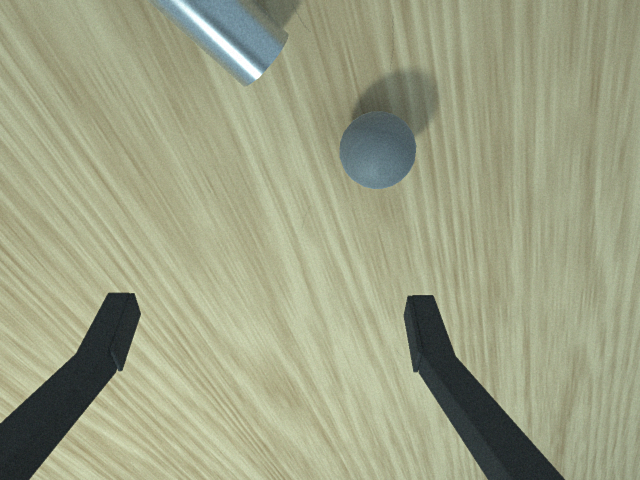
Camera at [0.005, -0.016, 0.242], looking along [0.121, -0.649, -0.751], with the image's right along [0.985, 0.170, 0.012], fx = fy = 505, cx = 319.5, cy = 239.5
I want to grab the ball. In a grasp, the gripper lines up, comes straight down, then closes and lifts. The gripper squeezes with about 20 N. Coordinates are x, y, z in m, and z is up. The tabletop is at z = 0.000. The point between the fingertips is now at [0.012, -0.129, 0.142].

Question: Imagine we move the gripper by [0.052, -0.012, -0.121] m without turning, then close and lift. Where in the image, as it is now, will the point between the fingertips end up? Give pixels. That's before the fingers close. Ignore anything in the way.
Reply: [386, 148]

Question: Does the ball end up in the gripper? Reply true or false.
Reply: true

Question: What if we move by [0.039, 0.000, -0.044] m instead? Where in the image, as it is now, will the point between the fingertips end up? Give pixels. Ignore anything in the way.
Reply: [384, 226]

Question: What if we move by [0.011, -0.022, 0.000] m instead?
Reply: [299, 351]

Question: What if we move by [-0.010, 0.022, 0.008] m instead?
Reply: [241, 267]

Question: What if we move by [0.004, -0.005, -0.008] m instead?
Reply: [286, 297]

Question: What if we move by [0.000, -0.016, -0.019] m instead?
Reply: [270, 291]

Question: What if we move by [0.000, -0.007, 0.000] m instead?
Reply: [270, 319]

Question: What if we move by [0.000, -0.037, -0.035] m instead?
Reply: [267, 299]

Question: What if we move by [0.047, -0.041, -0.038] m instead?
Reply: [380, 313]
